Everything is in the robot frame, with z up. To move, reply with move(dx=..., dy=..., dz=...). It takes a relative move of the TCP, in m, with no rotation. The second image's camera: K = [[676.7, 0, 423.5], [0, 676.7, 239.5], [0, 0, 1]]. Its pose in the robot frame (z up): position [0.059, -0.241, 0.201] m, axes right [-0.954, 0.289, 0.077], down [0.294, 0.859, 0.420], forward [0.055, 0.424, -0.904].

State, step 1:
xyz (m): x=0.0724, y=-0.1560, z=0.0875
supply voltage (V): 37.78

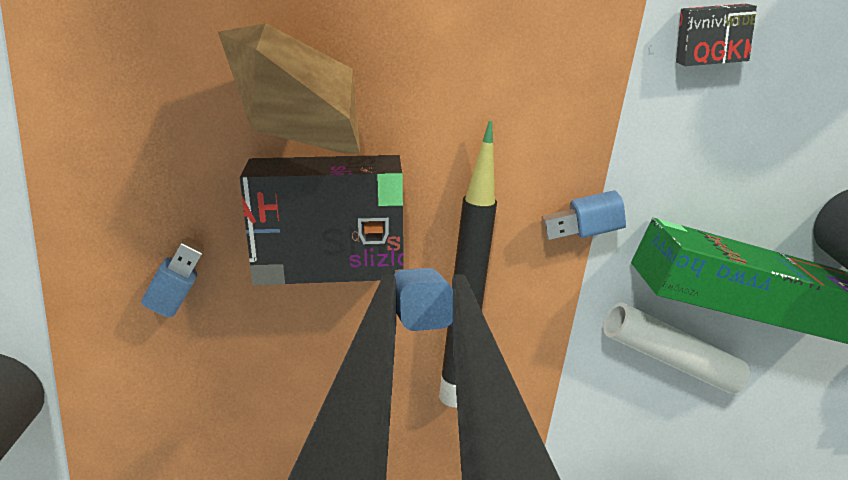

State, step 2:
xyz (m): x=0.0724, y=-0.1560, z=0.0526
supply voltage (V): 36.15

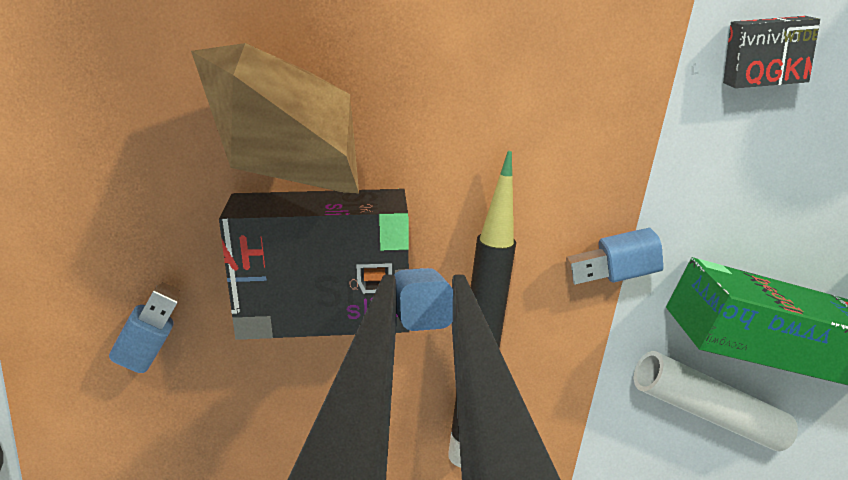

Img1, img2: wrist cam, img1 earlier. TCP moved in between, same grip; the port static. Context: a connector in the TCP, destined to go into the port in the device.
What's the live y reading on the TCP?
-0.1560 m
